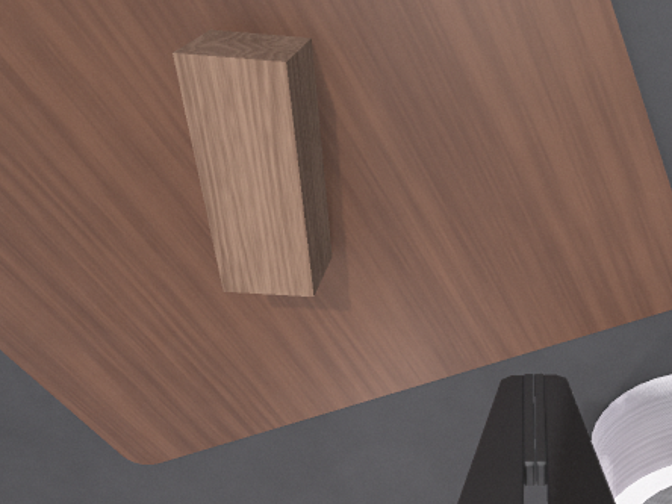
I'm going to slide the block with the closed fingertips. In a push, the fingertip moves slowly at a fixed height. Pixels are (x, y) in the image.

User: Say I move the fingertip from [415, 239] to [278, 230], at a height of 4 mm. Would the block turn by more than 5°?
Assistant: Yes
